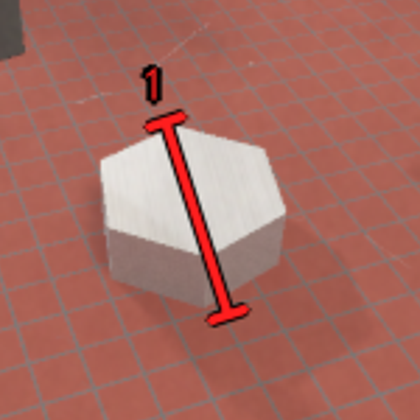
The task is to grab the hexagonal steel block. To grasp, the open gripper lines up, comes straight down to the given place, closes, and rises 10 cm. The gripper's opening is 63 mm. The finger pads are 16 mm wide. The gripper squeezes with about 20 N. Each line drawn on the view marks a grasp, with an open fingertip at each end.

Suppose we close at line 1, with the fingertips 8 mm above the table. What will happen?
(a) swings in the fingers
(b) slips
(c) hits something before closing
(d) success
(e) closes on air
d
